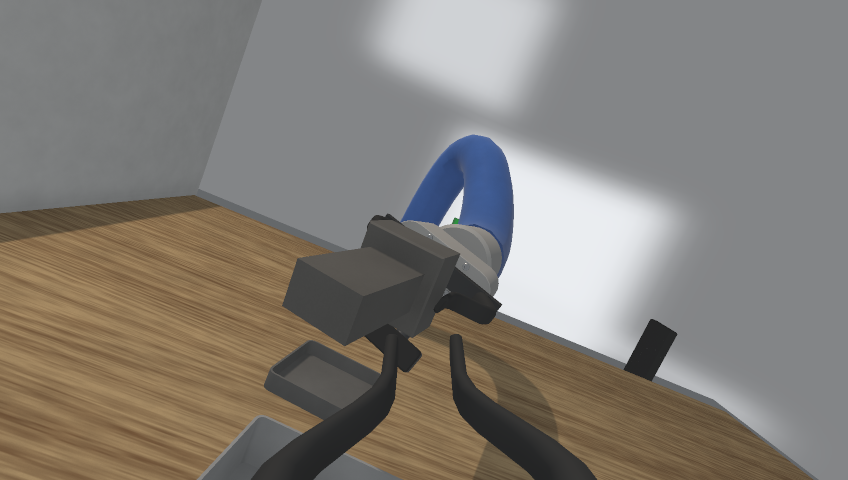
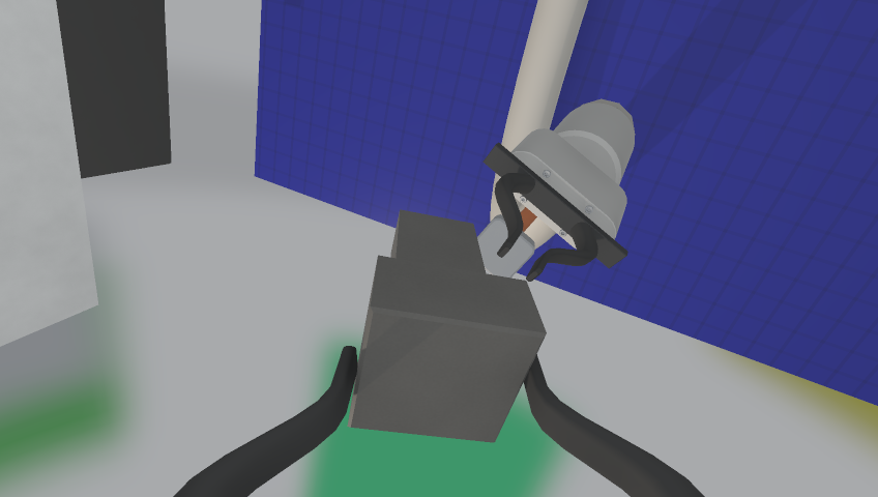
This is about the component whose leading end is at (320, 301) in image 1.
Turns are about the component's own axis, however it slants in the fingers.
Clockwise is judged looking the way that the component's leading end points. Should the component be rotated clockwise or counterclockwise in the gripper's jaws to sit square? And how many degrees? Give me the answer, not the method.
13 degrees counterclockwise
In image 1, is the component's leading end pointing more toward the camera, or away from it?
toward
